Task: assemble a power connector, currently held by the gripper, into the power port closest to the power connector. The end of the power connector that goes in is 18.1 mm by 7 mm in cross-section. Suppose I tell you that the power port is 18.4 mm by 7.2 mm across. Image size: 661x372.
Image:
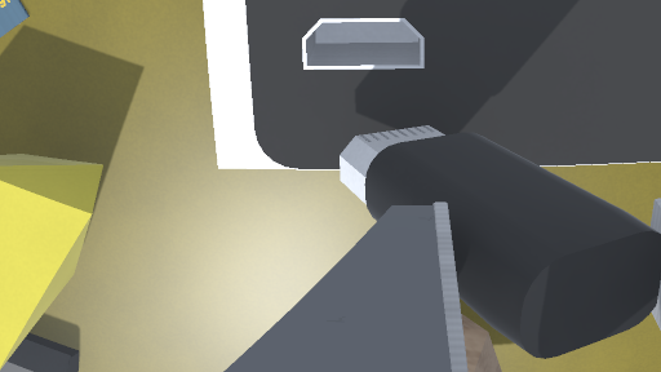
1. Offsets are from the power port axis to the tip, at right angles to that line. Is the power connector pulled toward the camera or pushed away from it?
pushed

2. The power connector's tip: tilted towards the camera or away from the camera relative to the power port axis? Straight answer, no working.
Away

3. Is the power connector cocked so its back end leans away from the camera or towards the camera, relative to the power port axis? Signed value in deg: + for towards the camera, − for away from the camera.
+8

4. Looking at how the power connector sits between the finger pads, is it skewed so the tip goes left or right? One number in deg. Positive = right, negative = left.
-25

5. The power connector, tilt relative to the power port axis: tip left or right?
Left

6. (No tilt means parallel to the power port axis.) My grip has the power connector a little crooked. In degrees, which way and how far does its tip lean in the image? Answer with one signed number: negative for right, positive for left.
24°

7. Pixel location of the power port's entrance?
(362, 43)

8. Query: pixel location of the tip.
(392, 150)

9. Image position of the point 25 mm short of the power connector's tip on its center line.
(470, 206)

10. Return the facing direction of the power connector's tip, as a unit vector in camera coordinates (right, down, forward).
[-0.40, -0.15, 0.90]

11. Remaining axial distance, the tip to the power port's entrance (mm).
5 mm

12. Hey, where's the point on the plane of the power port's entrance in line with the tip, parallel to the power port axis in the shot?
(392, 137)
